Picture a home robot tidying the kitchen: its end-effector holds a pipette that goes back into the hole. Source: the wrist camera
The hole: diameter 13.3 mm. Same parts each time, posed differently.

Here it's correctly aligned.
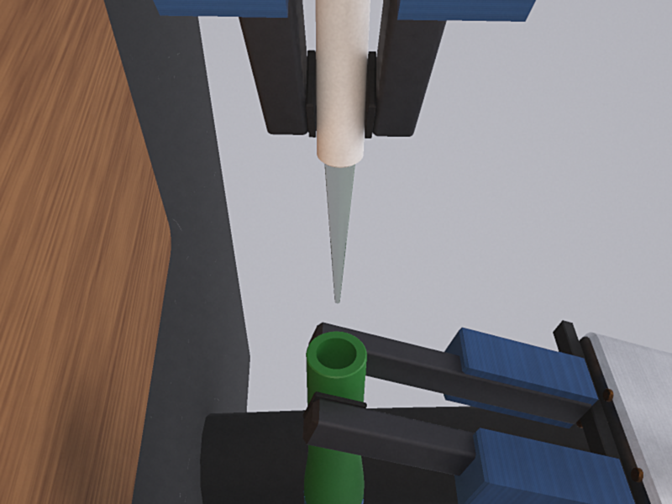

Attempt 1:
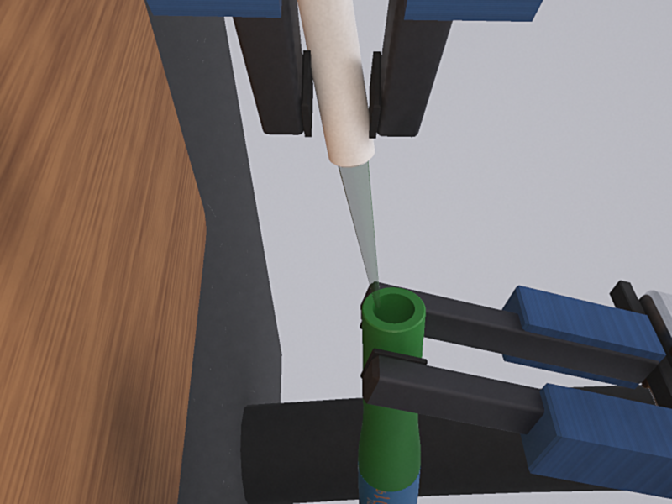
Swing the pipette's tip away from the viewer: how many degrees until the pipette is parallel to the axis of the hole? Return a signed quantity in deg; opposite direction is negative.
1.4
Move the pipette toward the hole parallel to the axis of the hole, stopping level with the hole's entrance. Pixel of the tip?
[377, 323]
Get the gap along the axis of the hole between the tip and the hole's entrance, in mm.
7.4

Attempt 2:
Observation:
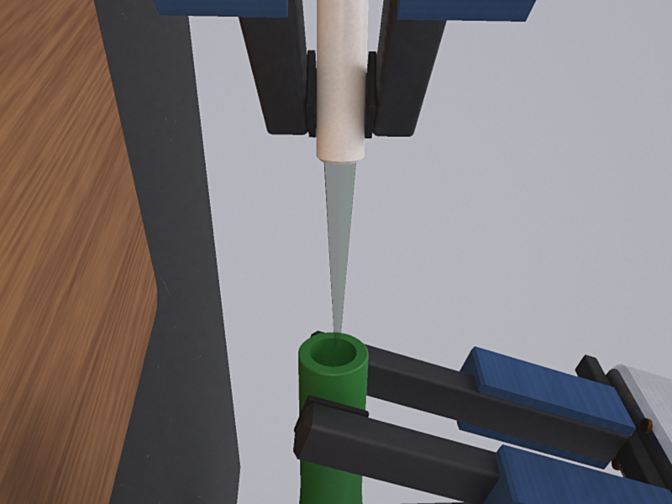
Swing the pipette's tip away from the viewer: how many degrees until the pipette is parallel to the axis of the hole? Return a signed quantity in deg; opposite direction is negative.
8.2
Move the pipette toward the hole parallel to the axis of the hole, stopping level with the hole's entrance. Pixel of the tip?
[336, 360]
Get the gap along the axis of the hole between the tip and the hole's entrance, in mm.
5.4
